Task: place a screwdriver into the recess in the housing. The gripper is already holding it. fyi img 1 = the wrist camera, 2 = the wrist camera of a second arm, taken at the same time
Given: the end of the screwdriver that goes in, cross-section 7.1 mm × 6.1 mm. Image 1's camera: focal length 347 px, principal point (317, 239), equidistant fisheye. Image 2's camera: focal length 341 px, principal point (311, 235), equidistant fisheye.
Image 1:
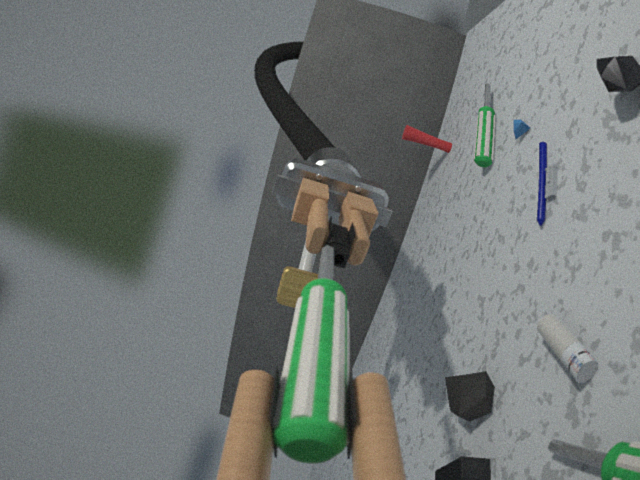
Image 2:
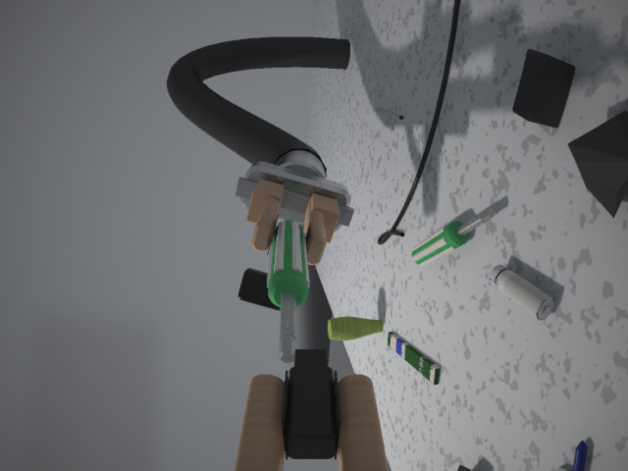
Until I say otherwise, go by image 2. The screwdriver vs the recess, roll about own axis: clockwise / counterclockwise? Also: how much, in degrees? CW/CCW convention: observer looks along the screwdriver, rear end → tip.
6° clockwise

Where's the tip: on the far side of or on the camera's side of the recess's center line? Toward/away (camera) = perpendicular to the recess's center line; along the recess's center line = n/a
far side
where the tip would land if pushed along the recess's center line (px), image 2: (286, 372)
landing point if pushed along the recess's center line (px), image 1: (327, 244)
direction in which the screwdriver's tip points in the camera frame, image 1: [0.07, -0.42, 0.90]

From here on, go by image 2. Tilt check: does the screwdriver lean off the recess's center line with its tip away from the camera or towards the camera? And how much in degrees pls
1° away
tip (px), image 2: (288, 358)
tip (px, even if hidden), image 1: (328, 250)
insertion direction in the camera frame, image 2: [0.00, 0.39, -0.92]
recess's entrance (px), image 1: (338, 259)
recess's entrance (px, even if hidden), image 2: (311, 358)
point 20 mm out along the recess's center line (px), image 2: (311, 324)

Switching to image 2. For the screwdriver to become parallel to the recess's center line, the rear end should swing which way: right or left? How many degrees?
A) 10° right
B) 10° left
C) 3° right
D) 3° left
C
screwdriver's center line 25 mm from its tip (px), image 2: (288, 318)
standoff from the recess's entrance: 0.76 cm

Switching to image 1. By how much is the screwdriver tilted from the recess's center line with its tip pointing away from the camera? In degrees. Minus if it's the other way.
0

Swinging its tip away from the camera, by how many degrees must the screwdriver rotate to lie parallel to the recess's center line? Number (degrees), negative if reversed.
0
